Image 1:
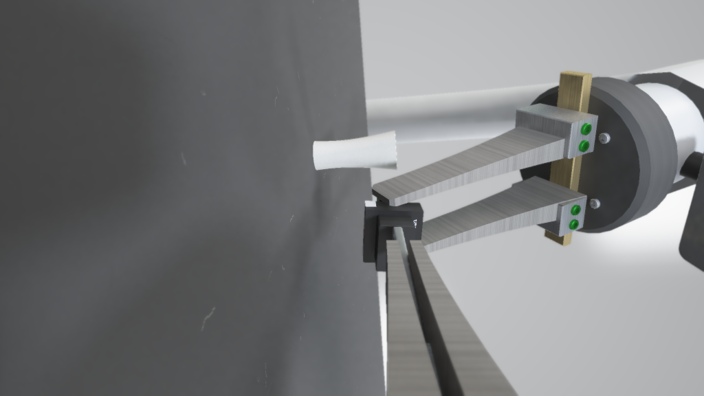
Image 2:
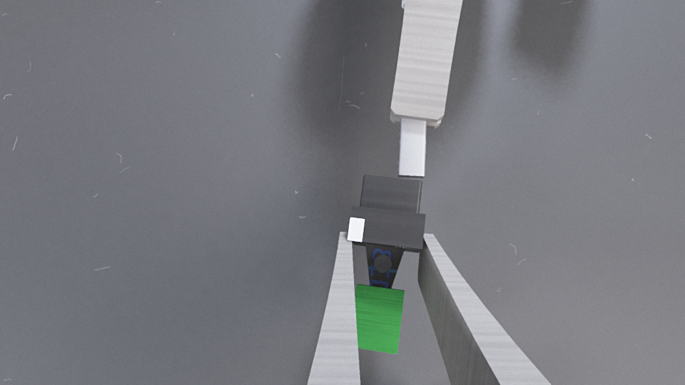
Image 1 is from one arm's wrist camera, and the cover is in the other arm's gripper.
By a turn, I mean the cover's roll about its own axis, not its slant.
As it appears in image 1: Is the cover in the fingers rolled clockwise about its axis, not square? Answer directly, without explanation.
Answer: yes
